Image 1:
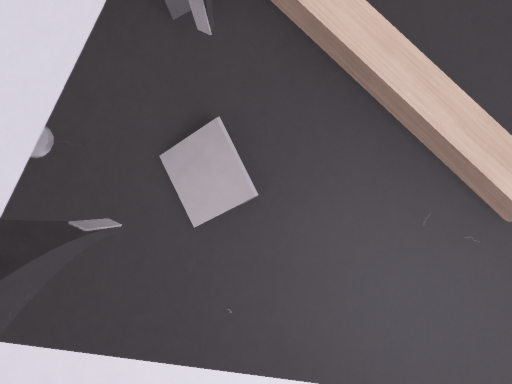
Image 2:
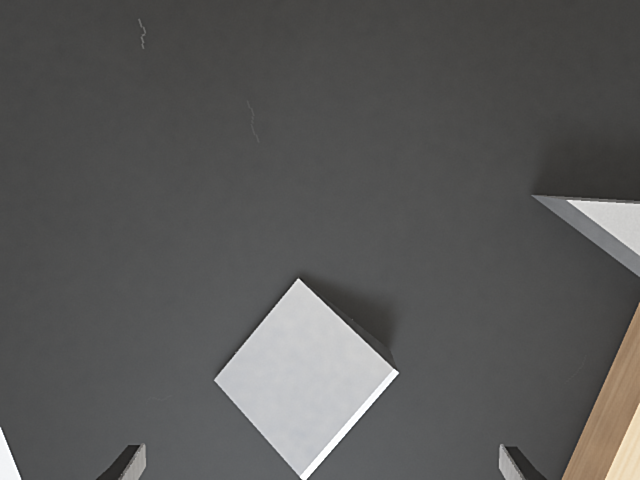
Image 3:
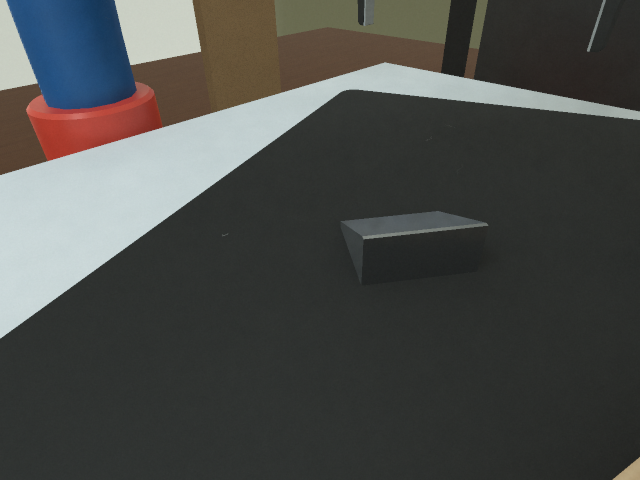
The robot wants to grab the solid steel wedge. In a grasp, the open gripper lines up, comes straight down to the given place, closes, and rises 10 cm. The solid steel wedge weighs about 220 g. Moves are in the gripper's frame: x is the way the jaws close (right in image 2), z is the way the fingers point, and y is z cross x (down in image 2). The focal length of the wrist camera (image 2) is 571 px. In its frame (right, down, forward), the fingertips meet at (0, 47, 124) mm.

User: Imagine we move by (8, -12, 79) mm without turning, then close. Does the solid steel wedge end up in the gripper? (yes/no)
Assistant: no

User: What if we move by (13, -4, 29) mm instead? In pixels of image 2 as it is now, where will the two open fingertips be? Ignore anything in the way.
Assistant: (226, 386) and (515, 387)
